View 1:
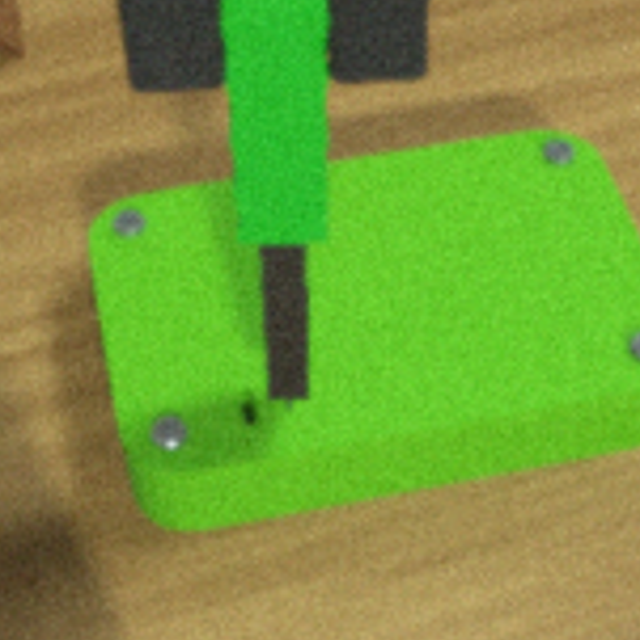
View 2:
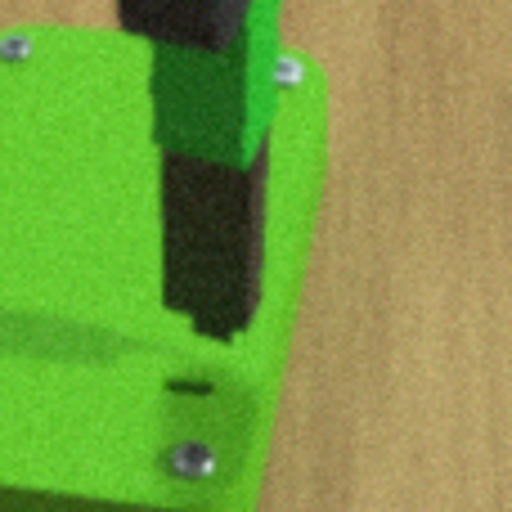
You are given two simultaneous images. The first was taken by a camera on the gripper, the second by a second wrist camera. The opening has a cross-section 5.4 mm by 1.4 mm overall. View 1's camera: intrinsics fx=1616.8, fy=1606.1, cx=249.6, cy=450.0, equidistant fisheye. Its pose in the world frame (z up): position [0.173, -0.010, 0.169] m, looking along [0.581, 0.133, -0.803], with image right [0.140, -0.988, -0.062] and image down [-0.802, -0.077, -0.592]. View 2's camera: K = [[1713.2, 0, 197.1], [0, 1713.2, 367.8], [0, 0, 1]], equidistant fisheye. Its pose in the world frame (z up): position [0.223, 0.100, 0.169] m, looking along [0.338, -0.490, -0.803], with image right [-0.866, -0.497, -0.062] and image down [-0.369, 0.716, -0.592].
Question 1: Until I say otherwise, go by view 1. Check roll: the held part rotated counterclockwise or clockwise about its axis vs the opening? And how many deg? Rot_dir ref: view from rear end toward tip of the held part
clockwise, 10°
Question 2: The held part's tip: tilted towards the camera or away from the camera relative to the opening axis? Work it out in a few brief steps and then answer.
Tip at [289, 394]
50 mm back along its center line: [276, 67]
If it were straight, that would be at [264, 46]
The difference has a component of 21.6 px towards the camera
At about 7.16 px/mm, that's 21.6 / 7.16 = 3.0 mm
Its rear end leans asin(3.0 / 50) = 3° that way, so its tip points away from the camera
=> away
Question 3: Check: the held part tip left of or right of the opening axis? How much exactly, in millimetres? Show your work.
Tip at [289, 394], opening at [247, 404]
Gap along the axis ≈ 2.9 mm
Pushed straight in, it lands at [290, 410]
Its miss has a component of 42.0 px right
Scale that way ≈ 8.86 px/mm
Offset = 42.0 / 8.86 = 4.7 mm
=> right, 4.7 mm
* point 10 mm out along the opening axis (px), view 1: [241, 347]
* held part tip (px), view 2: [212, 337]
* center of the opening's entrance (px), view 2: [186, 386]
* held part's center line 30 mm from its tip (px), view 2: [214, 135]
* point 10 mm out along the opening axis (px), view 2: [179, 327]
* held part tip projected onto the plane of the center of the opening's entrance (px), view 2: [213, 353]
